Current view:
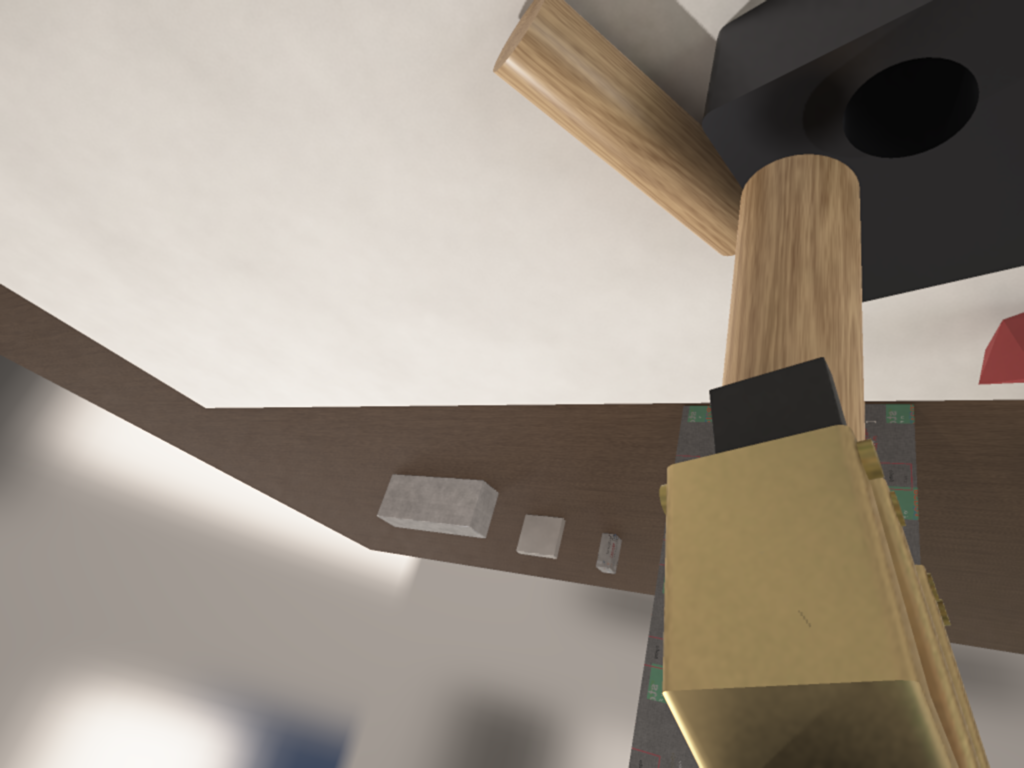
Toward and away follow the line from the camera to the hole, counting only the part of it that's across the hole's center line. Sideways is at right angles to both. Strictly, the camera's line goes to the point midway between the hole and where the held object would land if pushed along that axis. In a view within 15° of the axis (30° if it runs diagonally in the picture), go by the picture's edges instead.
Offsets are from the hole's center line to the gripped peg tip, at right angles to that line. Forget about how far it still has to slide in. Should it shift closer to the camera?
Yes
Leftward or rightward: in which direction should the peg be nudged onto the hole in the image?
Rightward
